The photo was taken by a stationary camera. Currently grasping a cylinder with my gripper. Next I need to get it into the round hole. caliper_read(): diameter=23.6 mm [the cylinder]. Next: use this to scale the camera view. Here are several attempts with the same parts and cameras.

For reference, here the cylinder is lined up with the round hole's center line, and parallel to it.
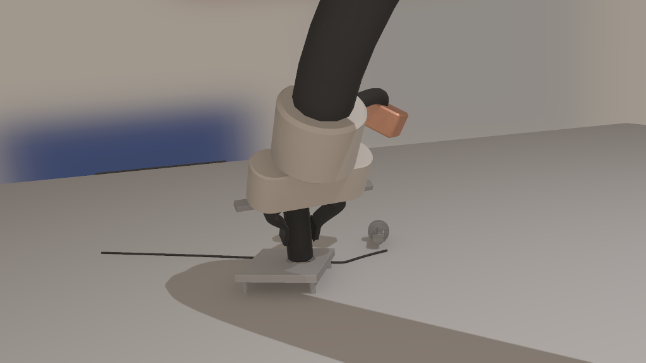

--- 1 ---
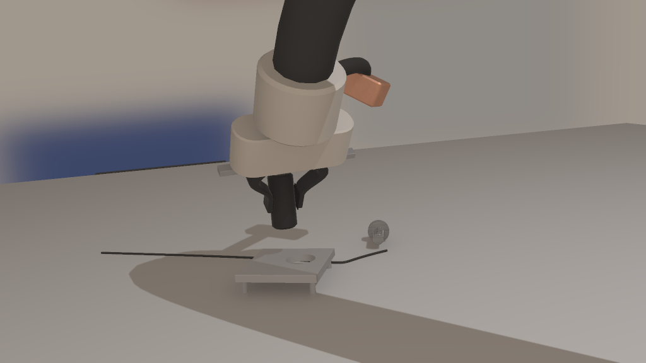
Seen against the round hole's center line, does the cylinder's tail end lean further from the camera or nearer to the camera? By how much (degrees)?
0.0 deg
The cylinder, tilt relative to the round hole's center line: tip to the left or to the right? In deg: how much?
0.0 deg
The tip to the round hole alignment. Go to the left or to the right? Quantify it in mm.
right, 11.8 mm
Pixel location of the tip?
[284, 226]
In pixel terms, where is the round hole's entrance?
[300, 258]
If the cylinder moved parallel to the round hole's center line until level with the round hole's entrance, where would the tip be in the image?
[287, 255]
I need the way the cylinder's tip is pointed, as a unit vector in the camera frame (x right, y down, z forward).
[0.08, 0.98, 0.18]

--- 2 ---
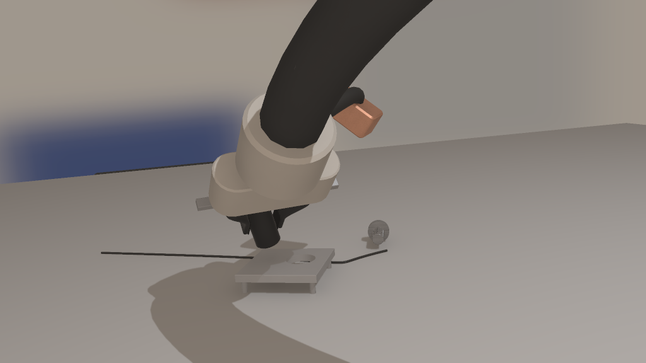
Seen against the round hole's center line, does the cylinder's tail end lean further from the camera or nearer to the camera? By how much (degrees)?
nearer, 7.8 deg
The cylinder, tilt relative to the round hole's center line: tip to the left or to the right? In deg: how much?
right, 12.5 deg
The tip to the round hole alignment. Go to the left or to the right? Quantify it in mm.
right, 27.5 mm
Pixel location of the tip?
[269, 243]
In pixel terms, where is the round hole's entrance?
[300, 258]
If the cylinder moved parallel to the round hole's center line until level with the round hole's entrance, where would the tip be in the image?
[270, 257]
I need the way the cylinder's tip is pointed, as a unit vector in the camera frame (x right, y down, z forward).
[0.28, 0.90, 0.32]

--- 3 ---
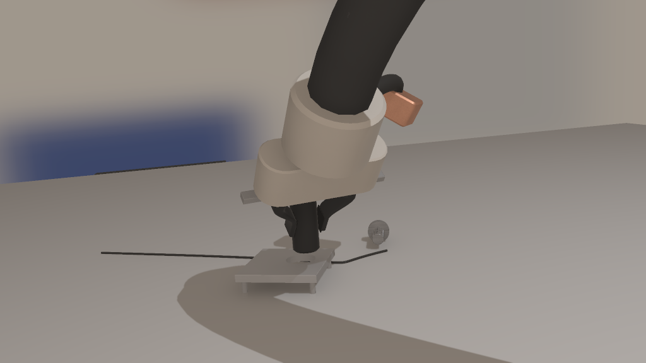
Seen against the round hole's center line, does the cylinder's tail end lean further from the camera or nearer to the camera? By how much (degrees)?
further, 0.6 deg
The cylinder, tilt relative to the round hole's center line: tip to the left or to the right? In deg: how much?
left, 0.7 deg
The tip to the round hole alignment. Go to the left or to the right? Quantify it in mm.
left, 5.9 mm
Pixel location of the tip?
[306, 250]
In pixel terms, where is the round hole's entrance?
[300, 258]
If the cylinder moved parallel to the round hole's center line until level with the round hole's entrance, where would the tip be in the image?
[307, 264]
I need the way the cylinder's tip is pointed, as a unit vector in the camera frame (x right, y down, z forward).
[0.07, 0.98, 0.17]
